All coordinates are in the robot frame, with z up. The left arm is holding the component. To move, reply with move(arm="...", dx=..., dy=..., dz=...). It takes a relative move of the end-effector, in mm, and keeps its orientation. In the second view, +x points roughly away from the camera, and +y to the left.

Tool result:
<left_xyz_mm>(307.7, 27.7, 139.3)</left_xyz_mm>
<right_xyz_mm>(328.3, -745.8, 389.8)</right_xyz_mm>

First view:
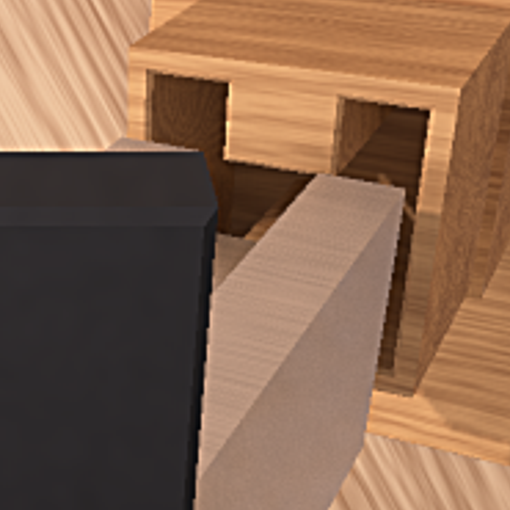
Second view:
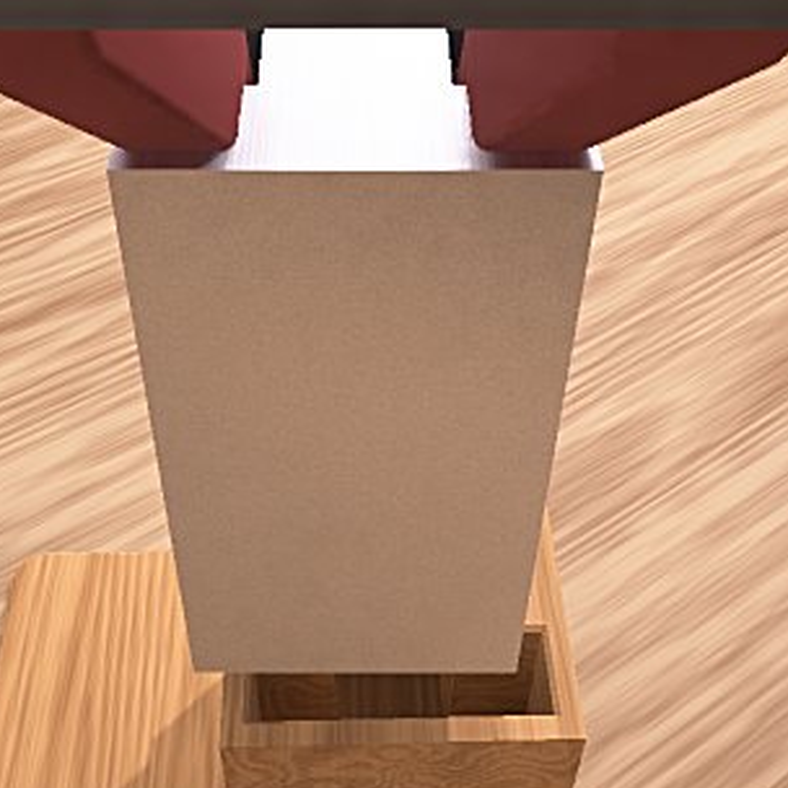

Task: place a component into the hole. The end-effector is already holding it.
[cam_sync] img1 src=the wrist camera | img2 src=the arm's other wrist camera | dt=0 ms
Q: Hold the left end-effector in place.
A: move(arm="left", dx=0.0, dy=0.0, dz=0.0)
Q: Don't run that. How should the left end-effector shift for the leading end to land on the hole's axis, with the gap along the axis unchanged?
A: move(arm="left", dx=0.9, dy=-5.6, dz=0.0)
